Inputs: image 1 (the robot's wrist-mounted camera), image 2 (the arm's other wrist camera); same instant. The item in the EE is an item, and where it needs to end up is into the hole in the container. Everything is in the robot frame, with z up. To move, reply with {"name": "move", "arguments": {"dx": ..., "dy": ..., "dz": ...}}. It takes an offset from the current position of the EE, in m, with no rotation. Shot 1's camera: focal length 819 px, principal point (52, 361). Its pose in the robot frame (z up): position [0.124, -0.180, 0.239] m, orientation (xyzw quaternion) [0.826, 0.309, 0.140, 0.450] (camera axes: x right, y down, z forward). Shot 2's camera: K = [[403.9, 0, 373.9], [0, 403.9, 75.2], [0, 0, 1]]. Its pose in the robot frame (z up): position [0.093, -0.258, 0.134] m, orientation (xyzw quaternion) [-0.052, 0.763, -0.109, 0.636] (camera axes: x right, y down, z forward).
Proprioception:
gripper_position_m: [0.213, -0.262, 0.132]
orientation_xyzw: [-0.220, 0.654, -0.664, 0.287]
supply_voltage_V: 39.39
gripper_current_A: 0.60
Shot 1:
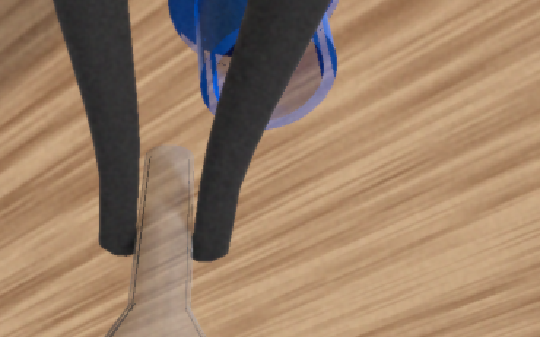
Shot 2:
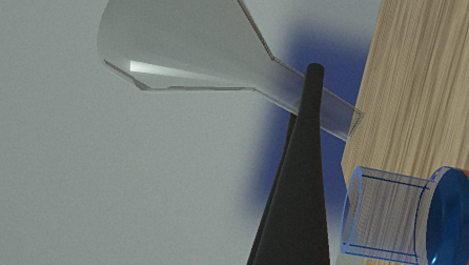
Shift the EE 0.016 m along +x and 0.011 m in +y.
{"name": "move", "arguments": {"dx": 0.016, "dy": 0.011, "dz": 0.000}}
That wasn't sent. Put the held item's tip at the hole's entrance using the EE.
{"name": "move", "arguments": {"dx": 0.002, "dy": 0.023, "dz": -0.004}}
